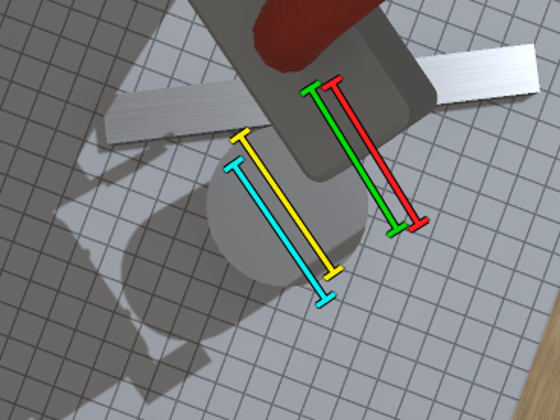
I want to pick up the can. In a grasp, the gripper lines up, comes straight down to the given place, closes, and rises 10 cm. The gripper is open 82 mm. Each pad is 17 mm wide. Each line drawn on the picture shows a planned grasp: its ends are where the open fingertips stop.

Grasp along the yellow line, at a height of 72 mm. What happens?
It's held firmly, and lifts cleanly.
